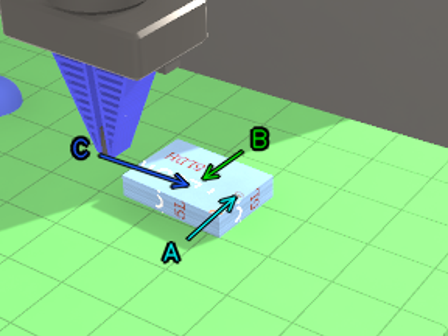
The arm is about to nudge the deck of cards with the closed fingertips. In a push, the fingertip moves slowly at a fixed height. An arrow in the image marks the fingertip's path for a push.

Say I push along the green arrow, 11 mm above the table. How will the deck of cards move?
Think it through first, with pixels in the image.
The push goes from (241, 152) to (204, 178).
In the image, it goes mostly left.
The center of mass is at (197, 185).
The push's line passes through the center of mass.
Pushing left, through the center of mass, slides it with almost no turn.
Answer: It slides along with almost no turn.
